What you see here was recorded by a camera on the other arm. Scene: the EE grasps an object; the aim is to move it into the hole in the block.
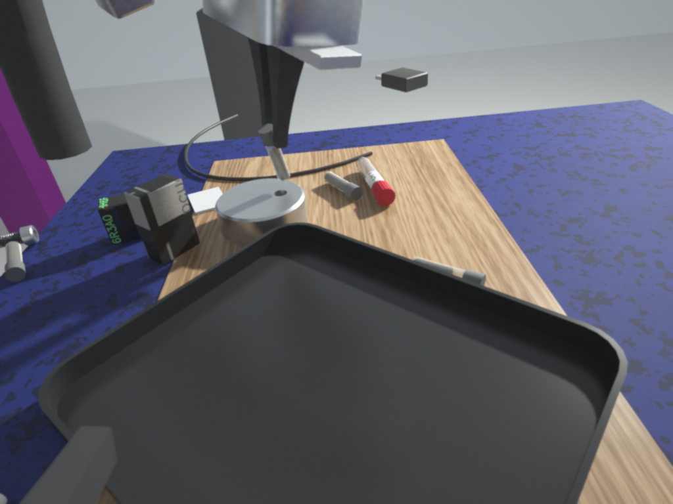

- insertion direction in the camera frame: [0.08, 0.82, 0.56]
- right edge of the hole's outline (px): (287,192)
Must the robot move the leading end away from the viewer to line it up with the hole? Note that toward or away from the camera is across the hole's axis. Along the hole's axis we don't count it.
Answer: no
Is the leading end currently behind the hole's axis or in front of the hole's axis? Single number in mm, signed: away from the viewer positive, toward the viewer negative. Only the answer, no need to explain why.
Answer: 6.1
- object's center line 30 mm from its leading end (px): (270,140)
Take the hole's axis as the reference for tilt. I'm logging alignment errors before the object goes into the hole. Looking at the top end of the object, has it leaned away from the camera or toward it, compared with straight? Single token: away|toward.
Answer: toward
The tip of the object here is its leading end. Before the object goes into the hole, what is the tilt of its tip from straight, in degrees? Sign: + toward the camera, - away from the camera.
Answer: -11.5°
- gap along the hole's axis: 7.6 mm
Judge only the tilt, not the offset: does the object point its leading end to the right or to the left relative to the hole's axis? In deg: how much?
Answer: right, 9.7°
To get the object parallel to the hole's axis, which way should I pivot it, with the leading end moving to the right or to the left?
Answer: left
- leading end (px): (284,177)
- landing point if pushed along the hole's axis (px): (285,188)
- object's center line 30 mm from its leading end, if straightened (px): (277,134)
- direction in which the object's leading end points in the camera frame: [0.21, 0.66, 0.72]
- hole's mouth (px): (280,193)
